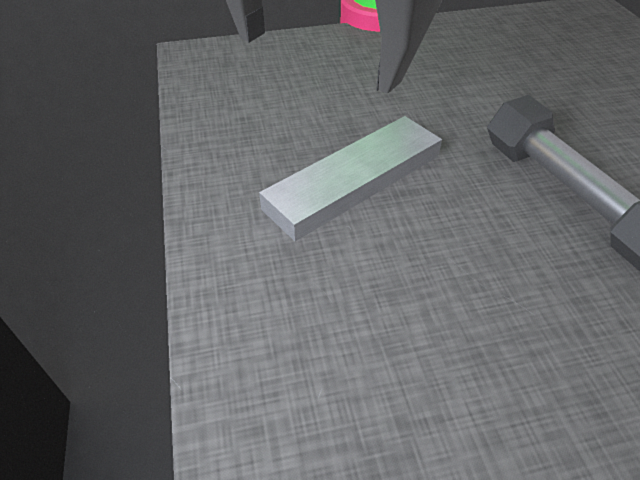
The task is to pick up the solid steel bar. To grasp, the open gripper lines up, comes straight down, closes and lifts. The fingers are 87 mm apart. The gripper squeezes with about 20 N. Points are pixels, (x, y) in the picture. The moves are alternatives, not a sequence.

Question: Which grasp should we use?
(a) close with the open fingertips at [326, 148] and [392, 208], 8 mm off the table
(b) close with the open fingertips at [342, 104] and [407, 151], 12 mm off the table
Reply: (a)

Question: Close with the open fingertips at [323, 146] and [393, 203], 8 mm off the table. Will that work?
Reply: Yes

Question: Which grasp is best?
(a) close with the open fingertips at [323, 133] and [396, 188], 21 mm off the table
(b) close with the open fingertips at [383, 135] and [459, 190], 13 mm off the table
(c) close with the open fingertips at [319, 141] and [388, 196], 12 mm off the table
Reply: (c)
